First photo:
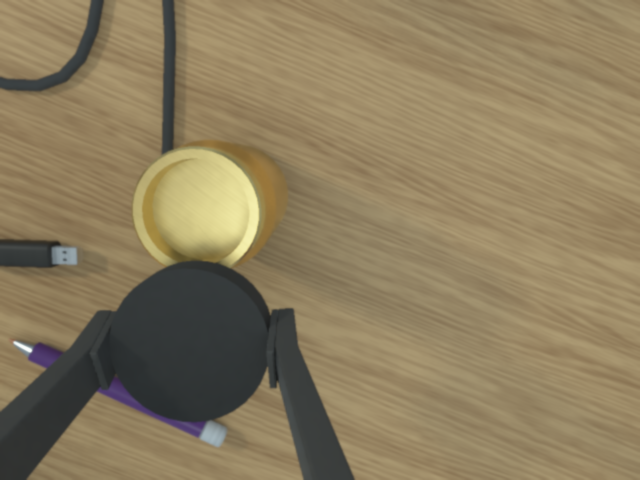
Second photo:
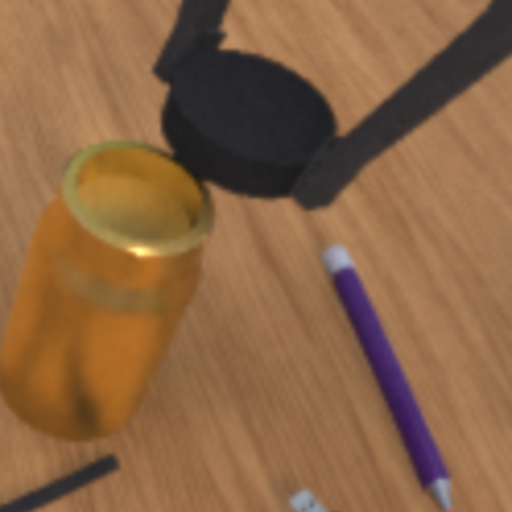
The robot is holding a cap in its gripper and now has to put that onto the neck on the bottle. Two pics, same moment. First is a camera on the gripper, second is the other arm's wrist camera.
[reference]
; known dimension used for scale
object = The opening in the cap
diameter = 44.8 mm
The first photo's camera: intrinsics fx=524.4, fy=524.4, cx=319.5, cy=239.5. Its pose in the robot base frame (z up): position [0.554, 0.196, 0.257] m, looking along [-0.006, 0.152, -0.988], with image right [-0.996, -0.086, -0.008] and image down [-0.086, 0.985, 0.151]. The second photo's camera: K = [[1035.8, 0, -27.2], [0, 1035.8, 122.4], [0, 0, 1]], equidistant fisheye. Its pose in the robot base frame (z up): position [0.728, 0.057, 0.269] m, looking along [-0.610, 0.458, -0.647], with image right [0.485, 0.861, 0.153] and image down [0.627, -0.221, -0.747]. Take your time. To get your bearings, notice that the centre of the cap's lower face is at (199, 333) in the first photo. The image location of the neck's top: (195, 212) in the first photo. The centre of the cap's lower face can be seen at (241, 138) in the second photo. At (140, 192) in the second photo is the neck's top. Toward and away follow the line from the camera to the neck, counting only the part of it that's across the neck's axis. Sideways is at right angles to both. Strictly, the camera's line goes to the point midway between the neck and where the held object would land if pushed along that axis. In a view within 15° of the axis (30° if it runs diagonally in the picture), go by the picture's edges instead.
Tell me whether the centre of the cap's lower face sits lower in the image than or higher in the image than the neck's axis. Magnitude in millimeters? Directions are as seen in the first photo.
Lower, 40 mm

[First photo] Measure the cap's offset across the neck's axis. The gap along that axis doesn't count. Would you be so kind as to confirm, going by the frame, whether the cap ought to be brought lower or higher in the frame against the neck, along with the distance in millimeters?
Higher, 40 mm

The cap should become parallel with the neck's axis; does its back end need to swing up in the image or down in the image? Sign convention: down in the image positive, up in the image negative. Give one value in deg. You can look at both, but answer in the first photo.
0

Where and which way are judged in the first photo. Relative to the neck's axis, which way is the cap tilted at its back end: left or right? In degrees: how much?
0 deg

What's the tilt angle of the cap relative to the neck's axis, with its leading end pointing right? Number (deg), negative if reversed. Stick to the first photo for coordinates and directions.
0
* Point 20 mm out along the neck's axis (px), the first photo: (179, 219)
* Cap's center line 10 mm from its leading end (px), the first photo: (192, 343)
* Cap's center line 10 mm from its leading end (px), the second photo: (252, 112)
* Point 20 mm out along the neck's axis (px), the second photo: (160, 137)
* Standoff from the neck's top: 4 mm
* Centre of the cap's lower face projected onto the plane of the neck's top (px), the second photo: (237, 147)
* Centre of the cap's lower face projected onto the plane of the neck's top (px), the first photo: (202, 329)

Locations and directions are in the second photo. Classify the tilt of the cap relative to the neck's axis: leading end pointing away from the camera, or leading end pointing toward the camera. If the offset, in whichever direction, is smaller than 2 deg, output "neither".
neither
